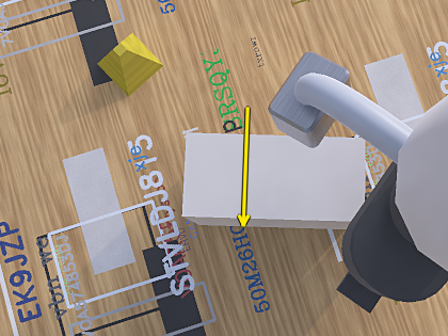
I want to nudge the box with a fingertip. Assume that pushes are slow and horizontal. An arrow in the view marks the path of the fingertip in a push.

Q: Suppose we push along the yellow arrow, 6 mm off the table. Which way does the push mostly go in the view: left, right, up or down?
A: down

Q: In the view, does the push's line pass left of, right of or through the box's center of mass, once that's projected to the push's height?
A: Left of it

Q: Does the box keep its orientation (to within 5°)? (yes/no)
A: no
